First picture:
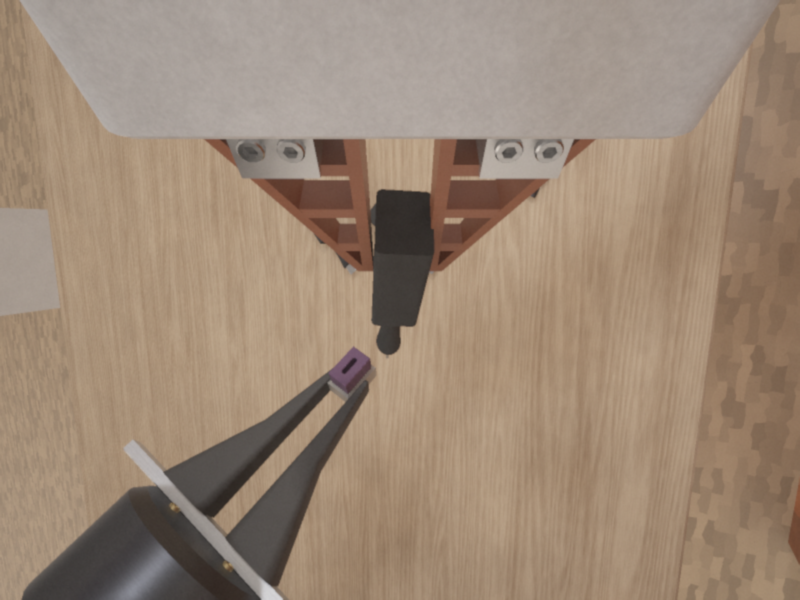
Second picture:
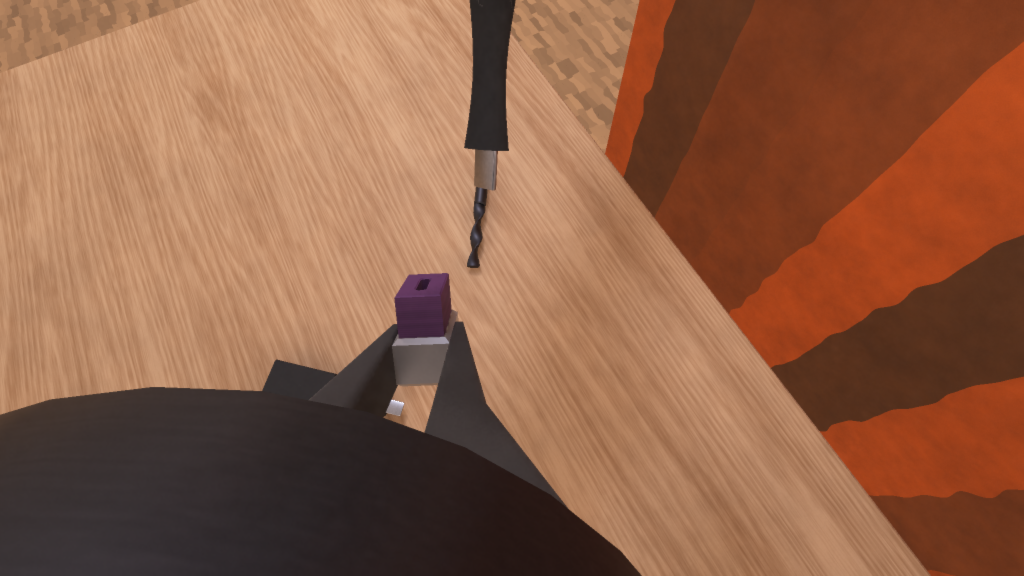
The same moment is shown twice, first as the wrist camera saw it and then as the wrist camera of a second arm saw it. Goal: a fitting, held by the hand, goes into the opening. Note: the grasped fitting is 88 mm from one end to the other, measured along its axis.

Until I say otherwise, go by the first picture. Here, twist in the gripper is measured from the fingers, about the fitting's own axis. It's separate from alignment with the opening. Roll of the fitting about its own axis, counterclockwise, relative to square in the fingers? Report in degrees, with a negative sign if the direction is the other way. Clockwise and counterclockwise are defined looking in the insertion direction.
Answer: 0

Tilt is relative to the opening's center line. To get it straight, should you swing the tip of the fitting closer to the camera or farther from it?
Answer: closer

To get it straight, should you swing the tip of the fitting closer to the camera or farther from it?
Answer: closer

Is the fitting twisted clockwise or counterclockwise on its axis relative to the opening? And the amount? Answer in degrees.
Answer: counterclockwise, 38°

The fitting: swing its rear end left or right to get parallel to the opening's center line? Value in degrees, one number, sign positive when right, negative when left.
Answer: -4

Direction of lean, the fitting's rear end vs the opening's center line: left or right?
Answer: right

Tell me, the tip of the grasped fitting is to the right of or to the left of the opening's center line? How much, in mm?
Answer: right, 18.4 mm

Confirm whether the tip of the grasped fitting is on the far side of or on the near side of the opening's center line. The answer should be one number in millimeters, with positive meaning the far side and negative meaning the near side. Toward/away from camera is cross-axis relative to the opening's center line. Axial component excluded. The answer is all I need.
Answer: -5.8

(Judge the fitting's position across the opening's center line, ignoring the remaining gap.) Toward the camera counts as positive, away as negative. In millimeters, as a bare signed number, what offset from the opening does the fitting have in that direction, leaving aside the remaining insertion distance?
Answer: 5.8

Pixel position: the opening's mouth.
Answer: (349, 365)

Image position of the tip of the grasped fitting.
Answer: (387, 349)

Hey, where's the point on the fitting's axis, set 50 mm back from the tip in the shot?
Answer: (394, 292)

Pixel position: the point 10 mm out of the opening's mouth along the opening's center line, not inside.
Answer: (347, 356)

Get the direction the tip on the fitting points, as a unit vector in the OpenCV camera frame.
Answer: [-0.08, 0.49, 0.87]

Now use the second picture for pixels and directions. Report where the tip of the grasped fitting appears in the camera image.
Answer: (484, 188)

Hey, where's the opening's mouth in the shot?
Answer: (423, 283)

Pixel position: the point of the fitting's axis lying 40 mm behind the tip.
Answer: (491, 20)

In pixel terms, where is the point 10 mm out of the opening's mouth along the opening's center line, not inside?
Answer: (419, 245)

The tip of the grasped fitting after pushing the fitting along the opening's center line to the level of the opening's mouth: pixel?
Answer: (489, 270)

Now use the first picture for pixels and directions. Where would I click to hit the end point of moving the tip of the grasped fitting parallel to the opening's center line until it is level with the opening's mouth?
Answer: (388, 370)
